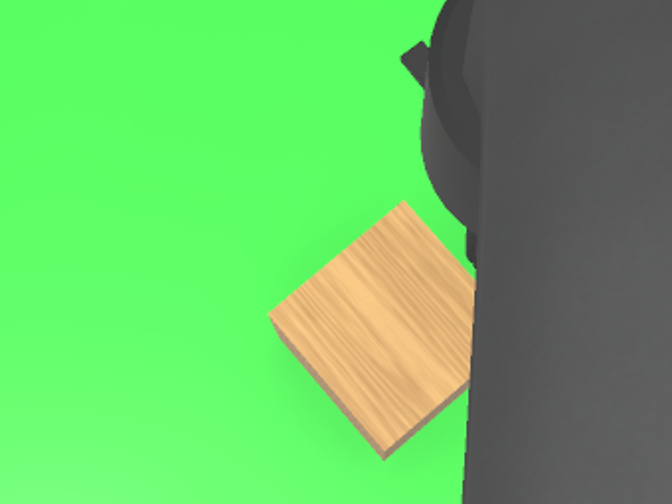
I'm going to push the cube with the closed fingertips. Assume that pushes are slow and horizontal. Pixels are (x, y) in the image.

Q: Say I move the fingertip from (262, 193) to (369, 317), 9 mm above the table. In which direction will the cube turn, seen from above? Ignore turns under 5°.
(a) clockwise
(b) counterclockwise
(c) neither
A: c
